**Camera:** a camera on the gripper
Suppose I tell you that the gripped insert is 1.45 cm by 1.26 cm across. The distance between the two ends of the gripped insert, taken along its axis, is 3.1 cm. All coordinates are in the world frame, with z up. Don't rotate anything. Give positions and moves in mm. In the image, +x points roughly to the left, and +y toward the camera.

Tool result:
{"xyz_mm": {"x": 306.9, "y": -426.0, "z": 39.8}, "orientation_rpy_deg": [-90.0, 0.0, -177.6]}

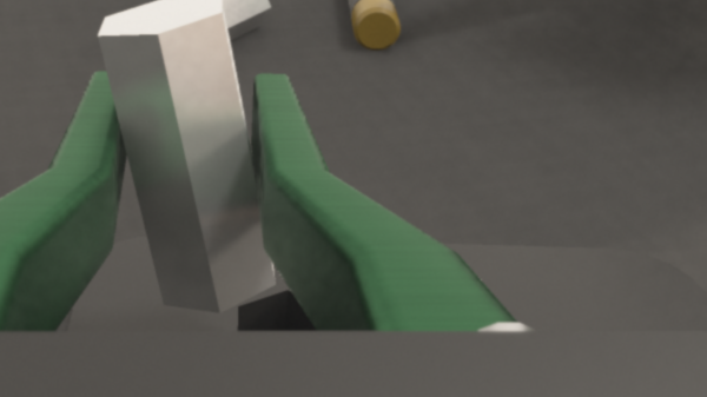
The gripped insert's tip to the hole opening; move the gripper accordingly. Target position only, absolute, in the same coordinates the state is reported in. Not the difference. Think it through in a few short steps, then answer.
Now at {"x": 306.9, "y": -426.0, "z": 39.8}
Move by {"x": -8.9, "y": -3.8, "z": -9.7}
x: 306.9 - 8.9 = 298.0
y: -426.0 - 3.8 = -429.8
z: 39.8 - 9.7 = 30.1
=> {"x": 298.0, "y": -429.8, "z": 30.1}
